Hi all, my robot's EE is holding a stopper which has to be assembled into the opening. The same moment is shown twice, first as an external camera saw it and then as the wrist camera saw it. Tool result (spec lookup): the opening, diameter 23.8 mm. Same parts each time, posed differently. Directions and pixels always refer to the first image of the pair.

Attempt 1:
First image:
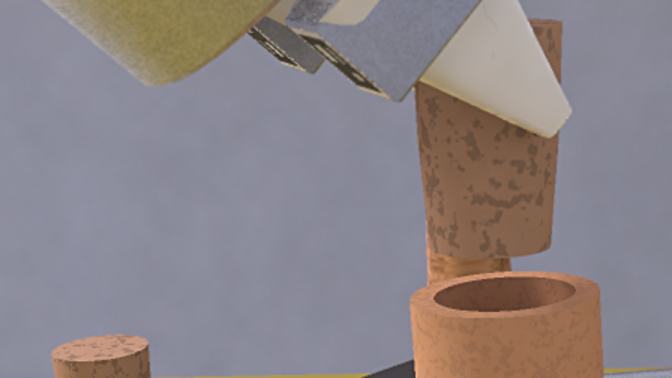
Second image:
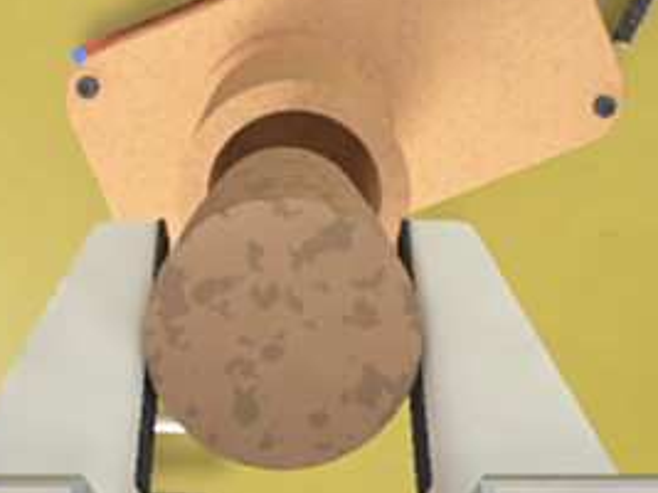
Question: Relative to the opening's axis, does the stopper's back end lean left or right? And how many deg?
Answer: 3 deg right
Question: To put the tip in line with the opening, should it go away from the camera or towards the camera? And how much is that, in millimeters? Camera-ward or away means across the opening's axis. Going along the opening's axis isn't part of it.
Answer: 1 mm towards
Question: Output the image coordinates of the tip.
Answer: [489, 246]
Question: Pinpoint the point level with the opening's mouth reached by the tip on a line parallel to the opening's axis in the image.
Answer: [492, 293]
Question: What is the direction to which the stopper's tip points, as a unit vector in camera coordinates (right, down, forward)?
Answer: [0.04, 0.97, 0.22]

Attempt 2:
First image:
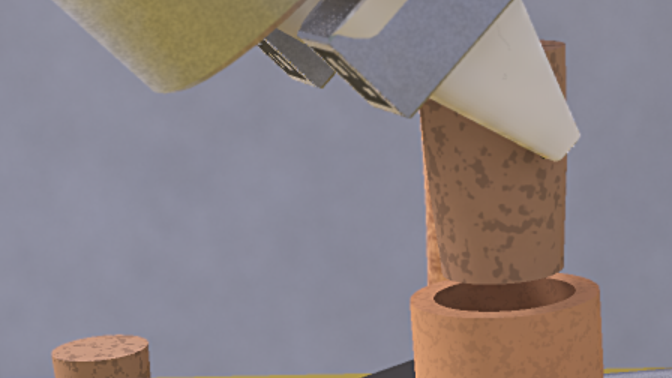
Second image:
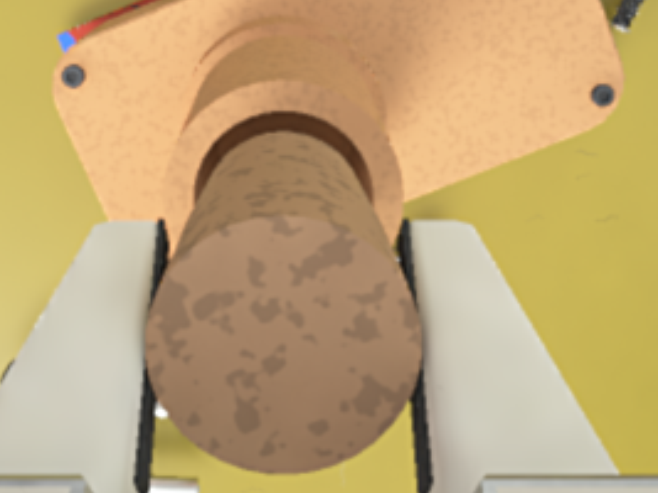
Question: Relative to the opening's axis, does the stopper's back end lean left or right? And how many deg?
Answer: 0 deg
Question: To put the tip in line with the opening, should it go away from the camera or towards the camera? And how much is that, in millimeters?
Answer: 0 mm
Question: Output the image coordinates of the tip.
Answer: [502, 269]
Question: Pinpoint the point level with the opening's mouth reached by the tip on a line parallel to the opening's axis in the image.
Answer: [504, 293]
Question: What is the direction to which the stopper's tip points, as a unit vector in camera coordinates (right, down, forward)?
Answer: [0.09, 0.97, 0.24]

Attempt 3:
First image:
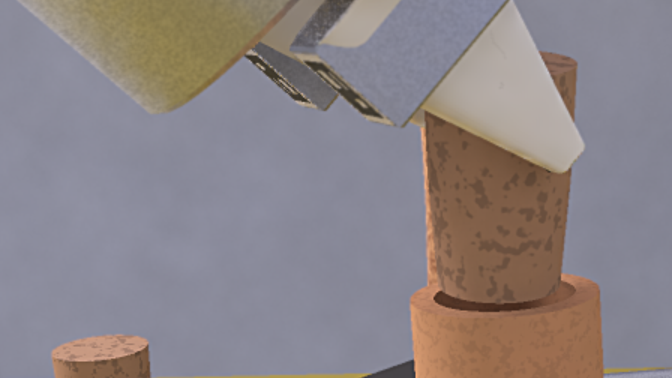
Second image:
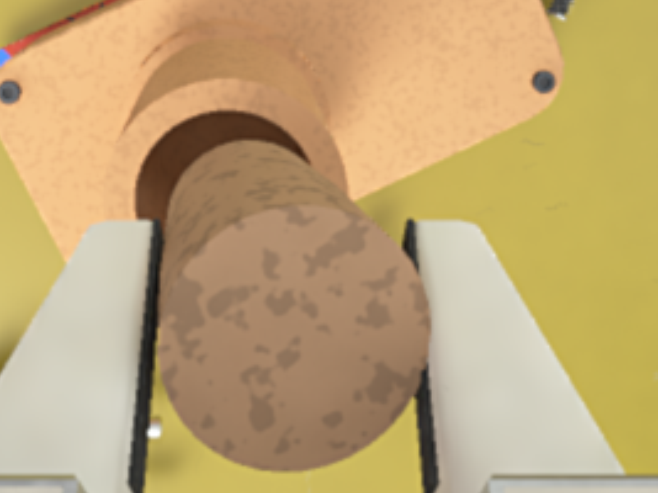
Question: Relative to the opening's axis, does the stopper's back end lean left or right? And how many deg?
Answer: 3 deg right
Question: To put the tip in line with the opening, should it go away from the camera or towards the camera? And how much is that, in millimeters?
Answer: 3 mm away
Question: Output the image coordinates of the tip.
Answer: [498, 283]
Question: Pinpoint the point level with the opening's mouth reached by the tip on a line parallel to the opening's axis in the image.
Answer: [499, 298]
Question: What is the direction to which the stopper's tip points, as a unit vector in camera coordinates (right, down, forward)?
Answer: [0.03, 0.95, 0.32]

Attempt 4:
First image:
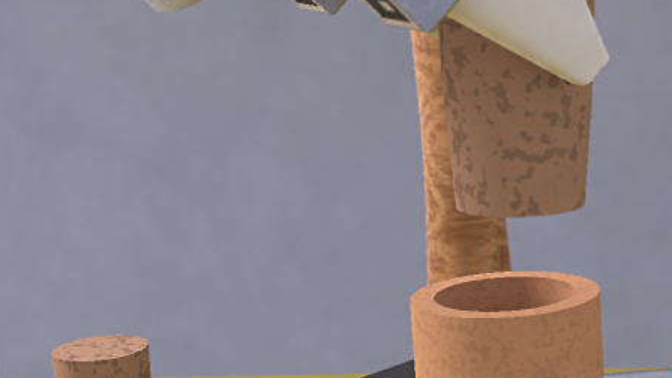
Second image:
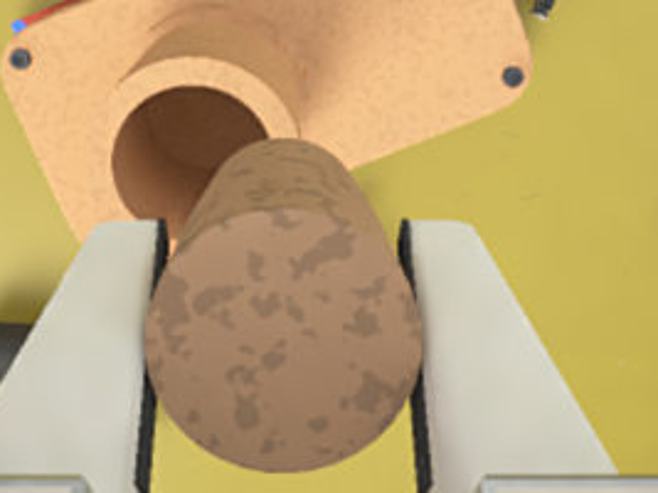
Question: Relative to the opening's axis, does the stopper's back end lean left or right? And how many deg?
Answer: 2 deg right
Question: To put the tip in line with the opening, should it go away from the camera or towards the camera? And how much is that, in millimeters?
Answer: 13 mm away
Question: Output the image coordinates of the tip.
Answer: [520, 205]
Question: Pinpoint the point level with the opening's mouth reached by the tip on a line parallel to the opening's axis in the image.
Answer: [526, 311]
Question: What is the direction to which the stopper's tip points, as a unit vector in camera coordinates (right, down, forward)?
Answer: [0.05, 0.97, 0.23]

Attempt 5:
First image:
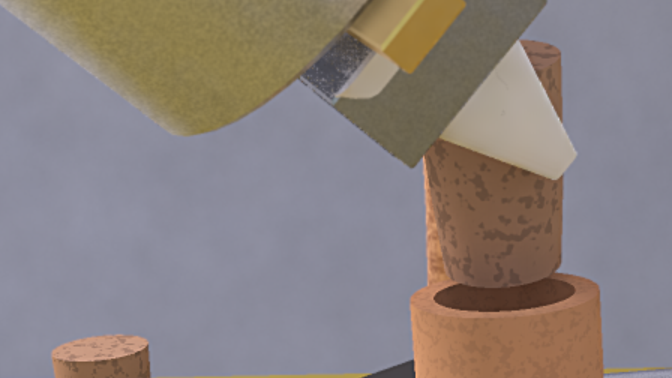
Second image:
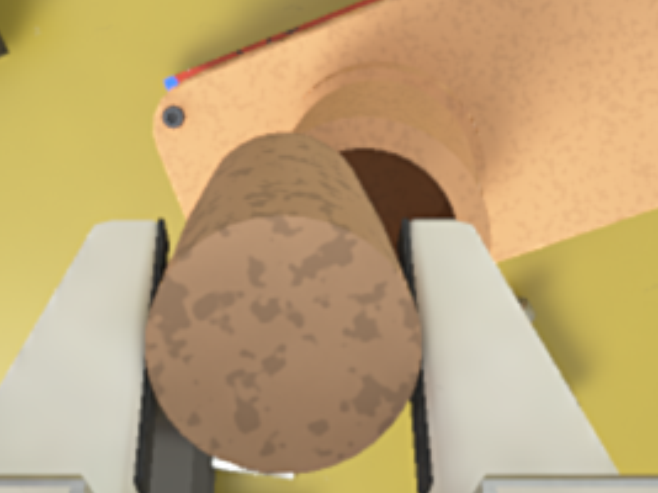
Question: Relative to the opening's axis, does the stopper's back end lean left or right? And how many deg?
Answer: 1 deg left
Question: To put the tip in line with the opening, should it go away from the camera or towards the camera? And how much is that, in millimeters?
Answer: 11 mm towards
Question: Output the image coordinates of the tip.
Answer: [502, 264]
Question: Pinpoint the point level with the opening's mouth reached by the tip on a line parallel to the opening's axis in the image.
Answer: [503, 278]
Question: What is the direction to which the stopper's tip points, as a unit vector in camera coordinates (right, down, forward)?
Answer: [0.12, 0.92, 0.38]
